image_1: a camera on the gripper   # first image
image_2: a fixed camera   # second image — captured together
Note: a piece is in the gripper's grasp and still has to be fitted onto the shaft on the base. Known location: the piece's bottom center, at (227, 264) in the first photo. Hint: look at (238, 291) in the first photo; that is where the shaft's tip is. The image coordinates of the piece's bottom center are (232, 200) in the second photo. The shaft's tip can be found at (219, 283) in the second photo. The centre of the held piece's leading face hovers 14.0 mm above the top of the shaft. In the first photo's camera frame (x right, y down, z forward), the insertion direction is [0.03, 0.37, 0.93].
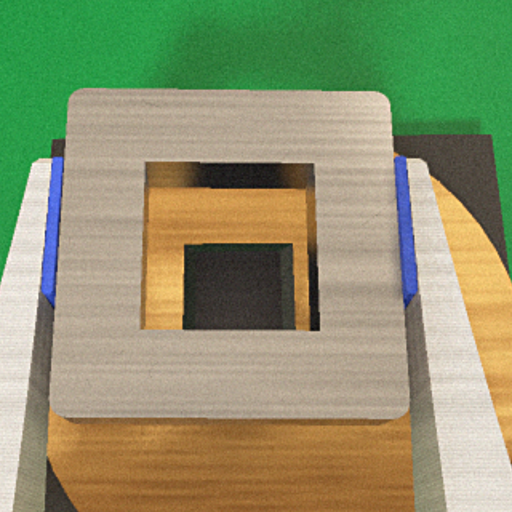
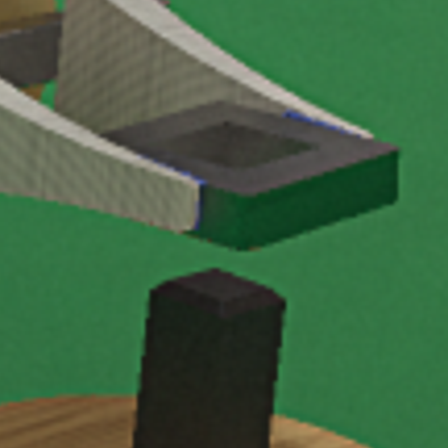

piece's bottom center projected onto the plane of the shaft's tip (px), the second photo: (222, 281)
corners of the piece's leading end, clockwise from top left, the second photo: (60, 199), (219, 152), (402, 202), (246, 253)
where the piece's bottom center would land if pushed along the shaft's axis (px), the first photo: (229, 294)

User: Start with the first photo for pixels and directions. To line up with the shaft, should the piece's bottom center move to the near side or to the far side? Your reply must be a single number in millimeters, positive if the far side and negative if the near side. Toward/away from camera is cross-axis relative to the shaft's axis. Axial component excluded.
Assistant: 0
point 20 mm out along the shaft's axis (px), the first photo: (237, 245)

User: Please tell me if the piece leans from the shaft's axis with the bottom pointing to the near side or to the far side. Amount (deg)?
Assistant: far side, 3.4 deg

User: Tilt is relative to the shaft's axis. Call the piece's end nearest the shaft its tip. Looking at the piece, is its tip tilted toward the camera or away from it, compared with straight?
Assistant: away

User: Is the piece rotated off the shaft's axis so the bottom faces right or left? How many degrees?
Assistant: left, 2.7 deg
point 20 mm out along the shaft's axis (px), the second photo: (232, 167)
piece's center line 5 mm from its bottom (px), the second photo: (233, 171)
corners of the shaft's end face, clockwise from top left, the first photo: (196, 251), (280, 251), (282, 333), (195, 334)

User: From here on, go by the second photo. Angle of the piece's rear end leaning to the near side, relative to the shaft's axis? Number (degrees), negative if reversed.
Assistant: 0.2
